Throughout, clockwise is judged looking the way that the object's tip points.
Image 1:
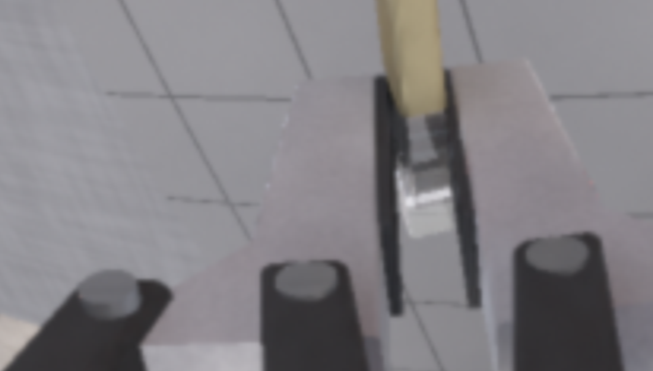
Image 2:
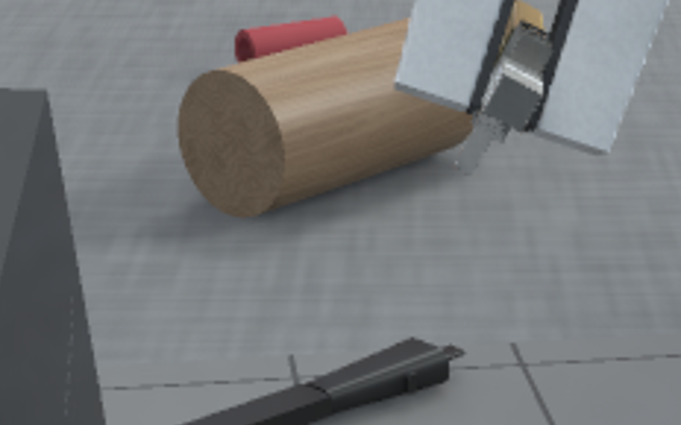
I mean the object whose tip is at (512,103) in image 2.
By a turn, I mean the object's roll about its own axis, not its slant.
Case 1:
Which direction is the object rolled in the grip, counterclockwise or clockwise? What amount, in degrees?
counterclockwise, 10°
